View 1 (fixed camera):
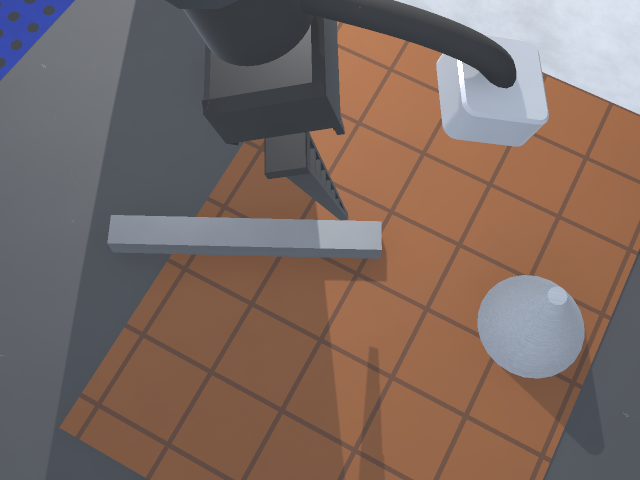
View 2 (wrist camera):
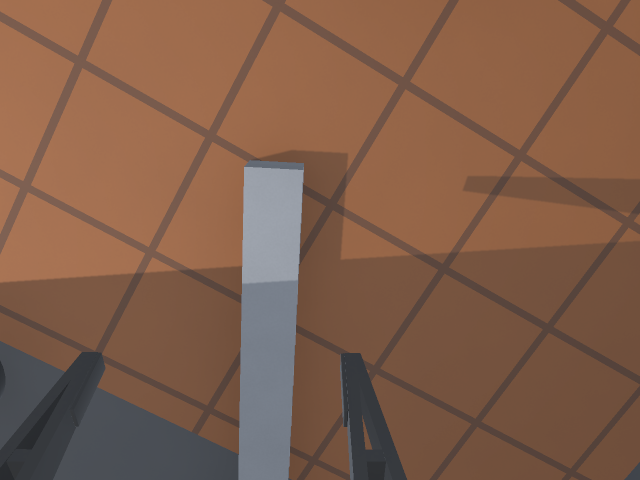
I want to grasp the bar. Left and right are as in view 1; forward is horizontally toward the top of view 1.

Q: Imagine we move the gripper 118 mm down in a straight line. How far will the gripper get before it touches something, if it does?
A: About 105 mm
